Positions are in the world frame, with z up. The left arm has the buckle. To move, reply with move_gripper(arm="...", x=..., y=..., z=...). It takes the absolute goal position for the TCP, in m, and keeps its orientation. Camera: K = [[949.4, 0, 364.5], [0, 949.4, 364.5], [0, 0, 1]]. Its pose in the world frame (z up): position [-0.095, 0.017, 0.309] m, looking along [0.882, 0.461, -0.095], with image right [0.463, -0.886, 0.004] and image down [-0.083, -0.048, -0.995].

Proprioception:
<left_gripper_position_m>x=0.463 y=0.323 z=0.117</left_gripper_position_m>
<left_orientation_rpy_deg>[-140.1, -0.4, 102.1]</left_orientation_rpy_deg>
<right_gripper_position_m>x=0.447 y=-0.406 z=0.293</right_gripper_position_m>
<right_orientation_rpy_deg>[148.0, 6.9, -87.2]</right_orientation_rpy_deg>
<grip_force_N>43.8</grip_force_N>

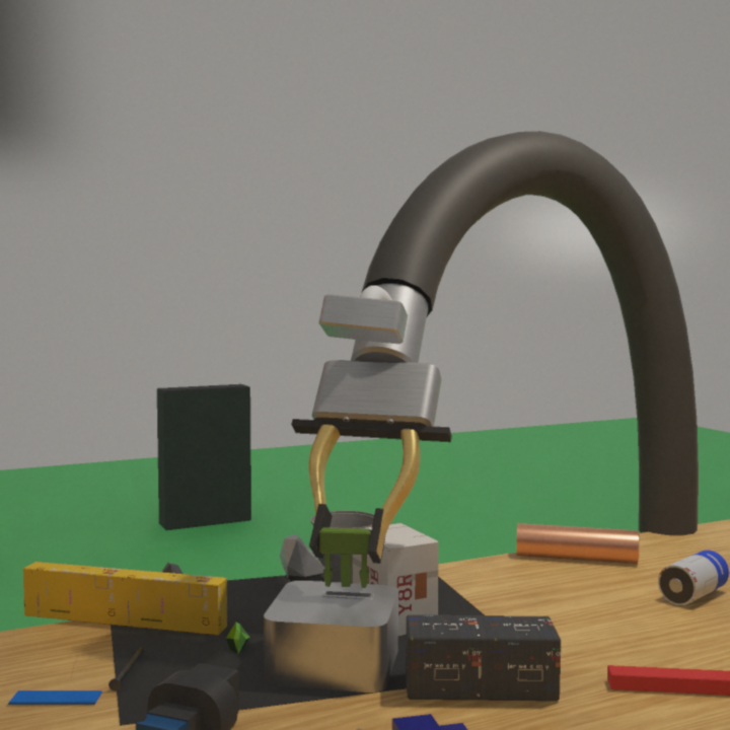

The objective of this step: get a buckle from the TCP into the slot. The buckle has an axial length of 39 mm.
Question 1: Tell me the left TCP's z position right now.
0.117
